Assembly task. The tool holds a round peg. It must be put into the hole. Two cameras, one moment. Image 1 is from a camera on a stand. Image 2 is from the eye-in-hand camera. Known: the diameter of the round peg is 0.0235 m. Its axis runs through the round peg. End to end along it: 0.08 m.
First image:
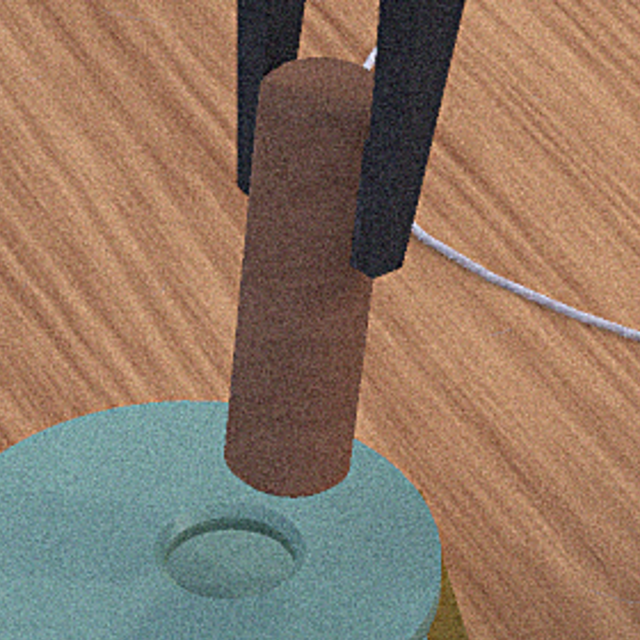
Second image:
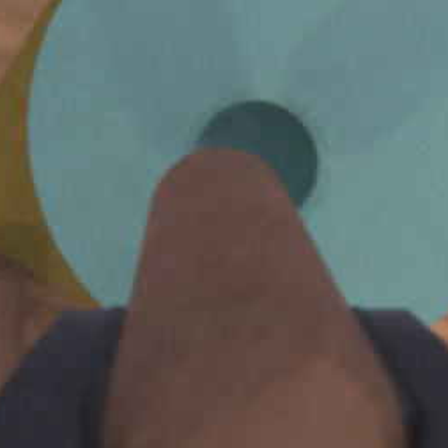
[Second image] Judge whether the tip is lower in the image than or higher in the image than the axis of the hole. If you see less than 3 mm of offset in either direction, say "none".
Lower

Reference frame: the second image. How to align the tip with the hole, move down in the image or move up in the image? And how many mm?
Up, 7.0 mm

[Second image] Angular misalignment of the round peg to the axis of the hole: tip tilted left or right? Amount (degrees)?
Right, 1°

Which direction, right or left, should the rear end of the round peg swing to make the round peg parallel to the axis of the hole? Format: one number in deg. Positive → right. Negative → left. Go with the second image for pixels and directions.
1

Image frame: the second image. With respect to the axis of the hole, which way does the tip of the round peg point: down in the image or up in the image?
Up

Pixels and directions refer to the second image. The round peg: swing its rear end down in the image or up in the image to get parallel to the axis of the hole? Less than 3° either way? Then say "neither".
Up

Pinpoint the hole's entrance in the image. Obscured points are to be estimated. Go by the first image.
(230, 550)

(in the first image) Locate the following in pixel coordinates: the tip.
(286, 467)

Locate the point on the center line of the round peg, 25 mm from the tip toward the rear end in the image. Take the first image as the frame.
(298, 353)

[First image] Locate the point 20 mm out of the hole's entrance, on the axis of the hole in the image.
(228, 466)

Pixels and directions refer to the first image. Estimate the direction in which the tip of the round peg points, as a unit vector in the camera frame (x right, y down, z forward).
[-0.12, 0.79, 0.60]

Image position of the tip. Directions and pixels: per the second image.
(219, 214)

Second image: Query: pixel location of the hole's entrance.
(257, 164)

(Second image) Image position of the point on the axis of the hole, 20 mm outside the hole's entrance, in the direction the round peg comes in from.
(268, 172)

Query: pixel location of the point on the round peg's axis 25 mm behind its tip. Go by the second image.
(225, 256)

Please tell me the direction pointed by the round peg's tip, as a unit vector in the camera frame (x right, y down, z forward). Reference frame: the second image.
[0.00, -0.13, 0.99]

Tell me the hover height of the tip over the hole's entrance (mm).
21.2 mm

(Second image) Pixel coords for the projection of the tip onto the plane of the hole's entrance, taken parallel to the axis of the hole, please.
(213, 201)

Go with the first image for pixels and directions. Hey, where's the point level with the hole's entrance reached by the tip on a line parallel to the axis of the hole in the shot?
(286, 555)

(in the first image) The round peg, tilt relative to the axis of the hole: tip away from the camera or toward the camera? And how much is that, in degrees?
Toward, 3°

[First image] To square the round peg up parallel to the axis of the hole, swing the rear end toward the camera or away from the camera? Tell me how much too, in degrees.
Toward, 3°

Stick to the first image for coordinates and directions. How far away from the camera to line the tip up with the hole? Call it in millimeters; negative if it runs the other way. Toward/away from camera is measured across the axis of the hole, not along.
1.8
